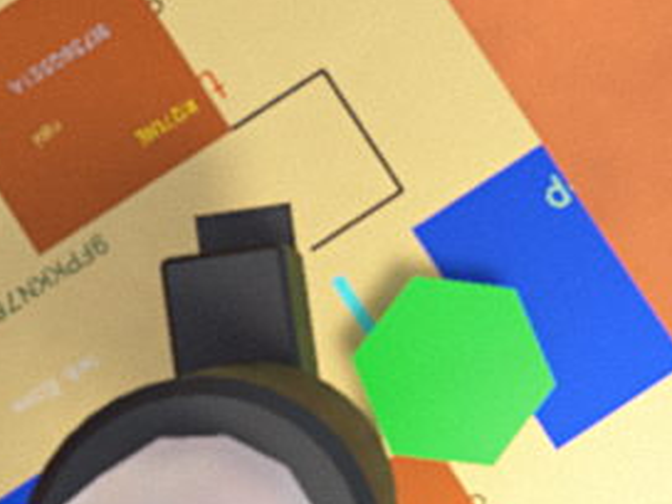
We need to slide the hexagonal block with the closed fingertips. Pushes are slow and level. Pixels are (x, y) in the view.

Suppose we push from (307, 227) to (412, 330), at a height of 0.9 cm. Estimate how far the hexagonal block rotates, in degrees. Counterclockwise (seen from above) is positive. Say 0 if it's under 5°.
0
